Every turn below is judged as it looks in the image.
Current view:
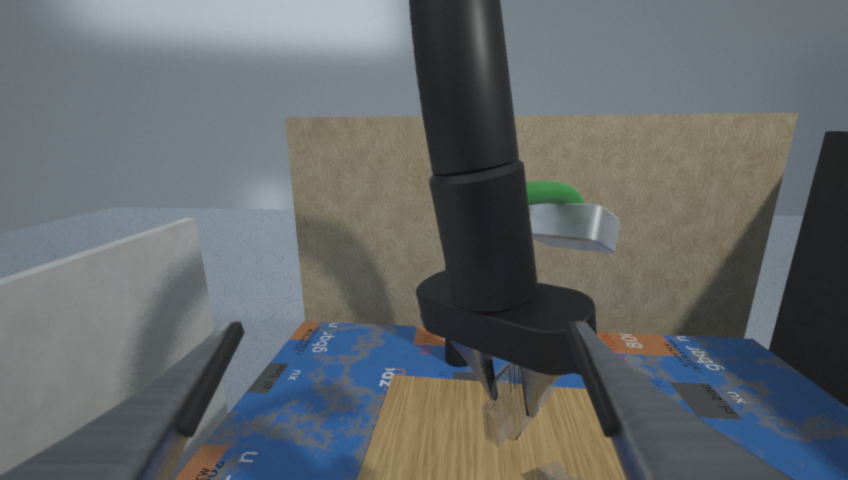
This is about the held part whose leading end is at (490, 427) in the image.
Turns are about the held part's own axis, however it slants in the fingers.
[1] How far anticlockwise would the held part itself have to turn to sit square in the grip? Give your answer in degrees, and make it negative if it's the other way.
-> +5
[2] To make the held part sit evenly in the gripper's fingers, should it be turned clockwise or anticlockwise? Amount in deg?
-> anticlockwise, 5°
